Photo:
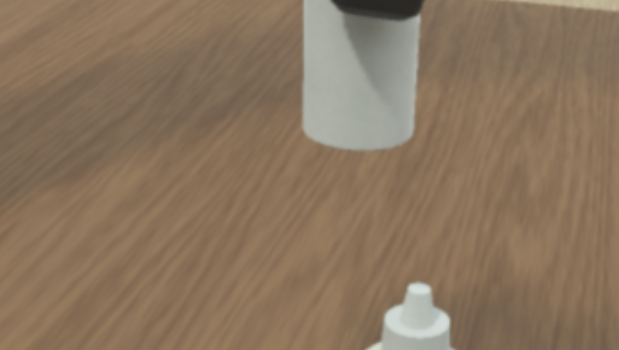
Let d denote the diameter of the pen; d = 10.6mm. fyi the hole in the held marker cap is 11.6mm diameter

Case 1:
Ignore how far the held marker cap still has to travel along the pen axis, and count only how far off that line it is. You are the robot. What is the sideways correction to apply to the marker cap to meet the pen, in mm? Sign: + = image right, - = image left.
+9 mm
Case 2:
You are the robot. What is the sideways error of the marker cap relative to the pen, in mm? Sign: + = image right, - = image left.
-9 mm
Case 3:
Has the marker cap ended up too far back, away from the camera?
No
